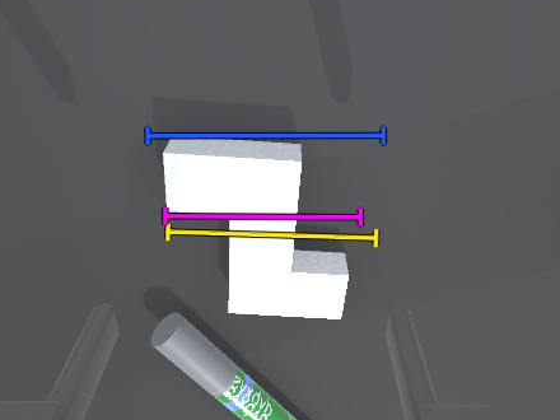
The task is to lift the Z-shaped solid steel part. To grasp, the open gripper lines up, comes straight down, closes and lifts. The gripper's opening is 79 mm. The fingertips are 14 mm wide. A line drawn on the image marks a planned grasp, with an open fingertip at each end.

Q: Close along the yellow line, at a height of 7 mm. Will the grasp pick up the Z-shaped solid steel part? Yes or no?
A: Yes
